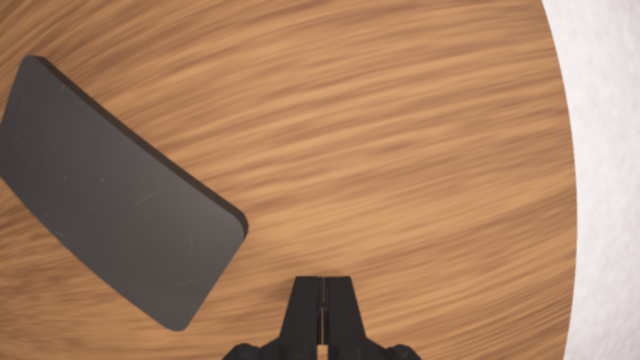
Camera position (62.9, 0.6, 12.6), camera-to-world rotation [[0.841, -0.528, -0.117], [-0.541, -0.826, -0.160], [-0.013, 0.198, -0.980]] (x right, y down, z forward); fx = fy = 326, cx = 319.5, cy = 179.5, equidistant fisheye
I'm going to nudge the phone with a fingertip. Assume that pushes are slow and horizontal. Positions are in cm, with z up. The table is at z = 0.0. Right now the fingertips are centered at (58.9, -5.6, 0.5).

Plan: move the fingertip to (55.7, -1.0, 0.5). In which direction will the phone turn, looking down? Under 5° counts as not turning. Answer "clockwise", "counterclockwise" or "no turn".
no turn
